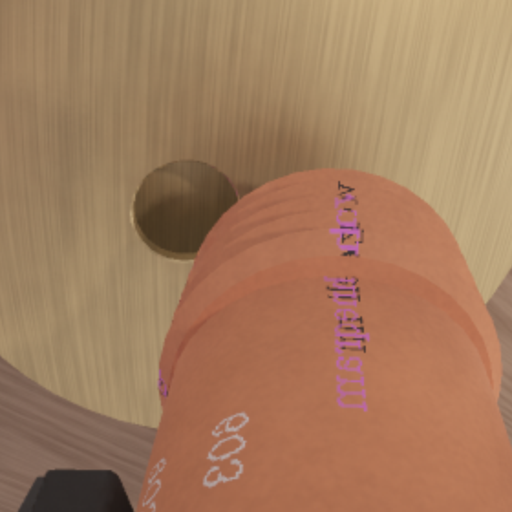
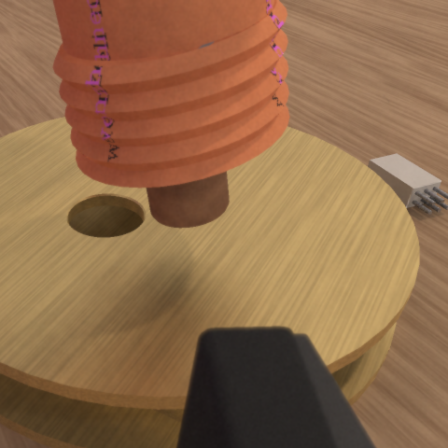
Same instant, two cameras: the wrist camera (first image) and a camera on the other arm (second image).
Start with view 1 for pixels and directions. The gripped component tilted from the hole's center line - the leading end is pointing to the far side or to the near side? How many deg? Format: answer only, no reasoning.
0°
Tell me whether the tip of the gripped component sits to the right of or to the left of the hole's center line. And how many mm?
right, 24.6 mm
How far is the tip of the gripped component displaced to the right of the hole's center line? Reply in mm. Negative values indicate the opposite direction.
24.6
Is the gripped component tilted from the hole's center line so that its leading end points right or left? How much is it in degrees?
right, 10°
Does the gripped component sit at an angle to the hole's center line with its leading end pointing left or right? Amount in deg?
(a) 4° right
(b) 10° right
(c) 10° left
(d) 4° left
b
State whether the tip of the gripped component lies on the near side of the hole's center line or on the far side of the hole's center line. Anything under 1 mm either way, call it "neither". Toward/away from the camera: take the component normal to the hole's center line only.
far side
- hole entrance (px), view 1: [185, 213]
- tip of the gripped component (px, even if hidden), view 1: [326, 261]
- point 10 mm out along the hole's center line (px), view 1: [184, 232]
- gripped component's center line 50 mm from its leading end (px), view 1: [331, 459]
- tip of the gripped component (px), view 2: [189, 207]
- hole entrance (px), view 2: [105, 214]
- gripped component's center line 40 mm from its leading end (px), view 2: [166, 36]
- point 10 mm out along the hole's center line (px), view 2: [104, 182]
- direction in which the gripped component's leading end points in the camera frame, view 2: [0.23, 0.79, 0.57]
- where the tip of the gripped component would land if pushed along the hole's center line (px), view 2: [186, 250]
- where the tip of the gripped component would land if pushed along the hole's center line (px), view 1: [314, 235]
